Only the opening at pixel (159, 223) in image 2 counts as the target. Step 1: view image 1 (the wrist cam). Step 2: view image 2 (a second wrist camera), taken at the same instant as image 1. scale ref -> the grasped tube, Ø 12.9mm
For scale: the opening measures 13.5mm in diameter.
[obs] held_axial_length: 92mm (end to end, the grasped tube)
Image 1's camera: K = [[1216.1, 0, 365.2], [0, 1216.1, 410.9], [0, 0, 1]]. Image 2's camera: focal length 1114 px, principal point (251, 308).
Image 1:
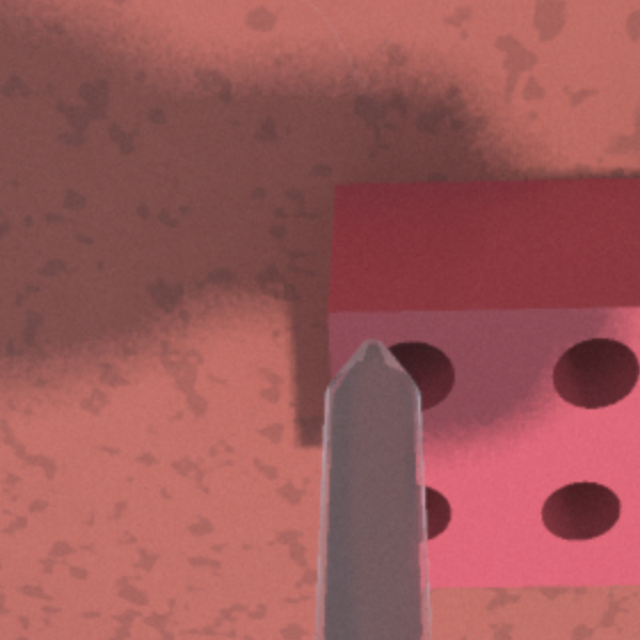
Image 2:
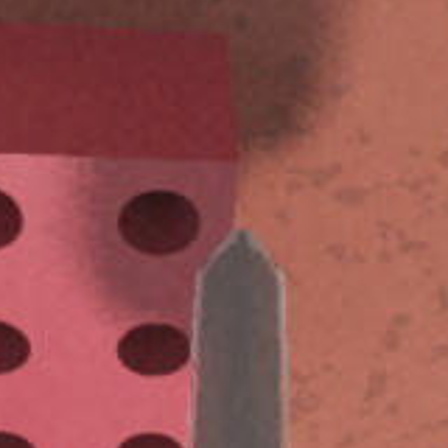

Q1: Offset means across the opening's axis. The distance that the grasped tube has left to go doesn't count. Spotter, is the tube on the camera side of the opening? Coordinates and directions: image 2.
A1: Yes

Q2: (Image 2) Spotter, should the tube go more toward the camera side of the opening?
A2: No

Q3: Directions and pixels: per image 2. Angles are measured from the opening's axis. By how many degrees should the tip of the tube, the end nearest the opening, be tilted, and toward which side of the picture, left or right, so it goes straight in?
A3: 4° to the left

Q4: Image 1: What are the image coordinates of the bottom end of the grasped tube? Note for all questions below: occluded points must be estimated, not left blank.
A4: (372, 347)

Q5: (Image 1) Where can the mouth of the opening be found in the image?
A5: (411, 377)

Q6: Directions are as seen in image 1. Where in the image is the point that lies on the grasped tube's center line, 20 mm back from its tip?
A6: (372, 442)

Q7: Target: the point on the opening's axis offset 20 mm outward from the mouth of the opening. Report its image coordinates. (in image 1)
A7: (415, 459)

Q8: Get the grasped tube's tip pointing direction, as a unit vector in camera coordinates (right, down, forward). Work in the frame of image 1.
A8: [0.00, -0.66, 0.75]

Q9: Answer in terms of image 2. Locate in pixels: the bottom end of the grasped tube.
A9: (241, 234)

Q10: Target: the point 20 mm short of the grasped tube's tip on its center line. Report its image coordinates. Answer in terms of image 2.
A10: (239, 321)

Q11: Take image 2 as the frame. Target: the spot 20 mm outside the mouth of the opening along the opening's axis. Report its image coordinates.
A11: (160, 304)

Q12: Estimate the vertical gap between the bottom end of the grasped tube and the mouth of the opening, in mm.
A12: 10 mm

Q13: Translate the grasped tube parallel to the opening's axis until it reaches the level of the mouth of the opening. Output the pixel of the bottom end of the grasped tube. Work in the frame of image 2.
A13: (237, 197)

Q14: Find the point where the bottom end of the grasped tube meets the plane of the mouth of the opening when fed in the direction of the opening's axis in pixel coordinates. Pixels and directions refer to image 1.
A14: (372, 310)

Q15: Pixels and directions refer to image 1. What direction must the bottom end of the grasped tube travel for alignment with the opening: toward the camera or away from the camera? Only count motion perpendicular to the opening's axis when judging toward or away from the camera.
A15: away

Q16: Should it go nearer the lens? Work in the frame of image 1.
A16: No
